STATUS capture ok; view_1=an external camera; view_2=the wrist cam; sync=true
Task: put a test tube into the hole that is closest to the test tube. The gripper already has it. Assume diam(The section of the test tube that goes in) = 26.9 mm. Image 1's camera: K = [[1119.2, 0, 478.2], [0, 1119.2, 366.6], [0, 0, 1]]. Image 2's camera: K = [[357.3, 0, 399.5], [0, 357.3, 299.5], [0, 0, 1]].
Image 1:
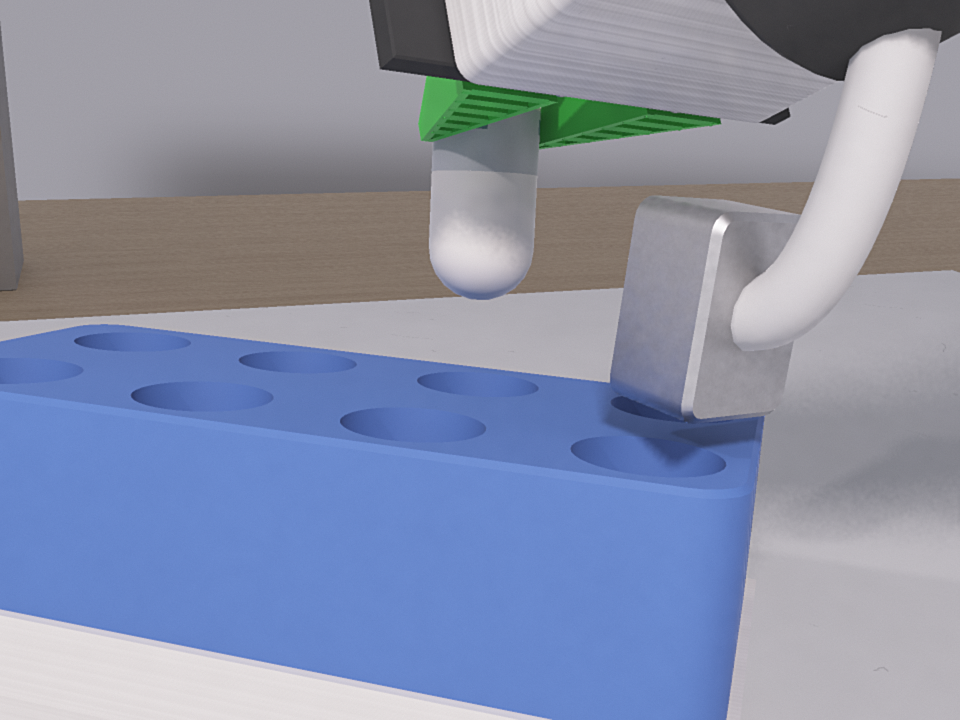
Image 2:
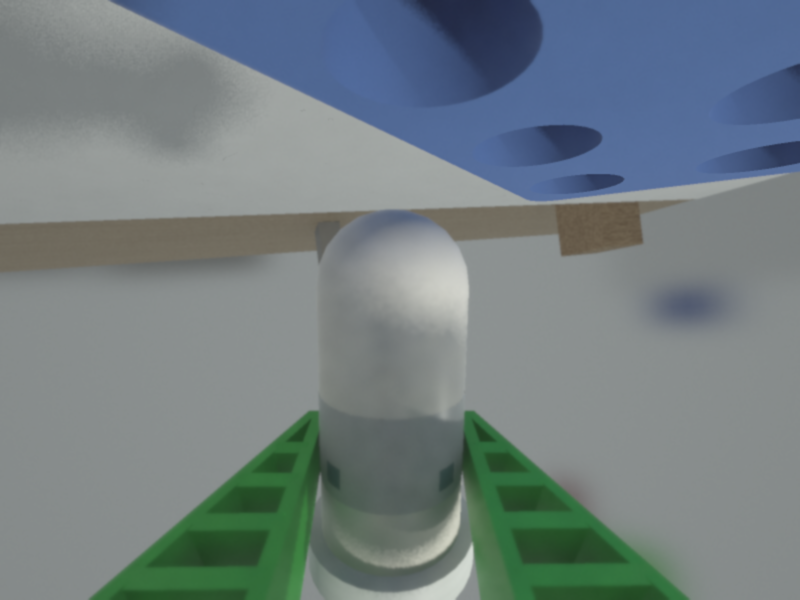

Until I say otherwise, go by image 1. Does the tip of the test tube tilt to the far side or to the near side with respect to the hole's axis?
near side
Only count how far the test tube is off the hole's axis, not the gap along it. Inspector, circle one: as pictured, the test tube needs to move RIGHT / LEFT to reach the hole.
Right
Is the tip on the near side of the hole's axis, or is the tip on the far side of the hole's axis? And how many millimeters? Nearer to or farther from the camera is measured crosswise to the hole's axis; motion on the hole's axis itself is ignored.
11 mm to the far side
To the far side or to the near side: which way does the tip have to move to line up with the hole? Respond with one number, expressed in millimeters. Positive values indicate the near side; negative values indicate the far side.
11
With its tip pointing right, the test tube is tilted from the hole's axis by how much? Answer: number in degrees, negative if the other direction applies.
1
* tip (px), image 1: (479, 299)
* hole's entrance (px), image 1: (477, 383)
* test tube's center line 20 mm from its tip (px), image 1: (482, 221)
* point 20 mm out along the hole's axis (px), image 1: (483, 305)
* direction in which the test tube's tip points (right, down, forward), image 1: [-0.04, 0.99, 0.12]
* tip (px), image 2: (393, 211)
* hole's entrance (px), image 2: (429, 59)
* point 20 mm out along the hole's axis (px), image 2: (429, 200)
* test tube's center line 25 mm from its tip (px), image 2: (392, 349)
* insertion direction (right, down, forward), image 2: [-0.01, -1.00, -0.08]
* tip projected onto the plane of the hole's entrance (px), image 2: (392, 91)
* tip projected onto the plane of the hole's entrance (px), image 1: (473, 375)
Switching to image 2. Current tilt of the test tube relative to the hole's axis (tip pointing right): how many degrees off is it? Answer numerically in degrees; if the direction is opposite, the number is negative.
1
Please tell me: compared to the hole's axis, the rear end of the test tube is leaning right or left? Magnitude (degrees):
1 deg left
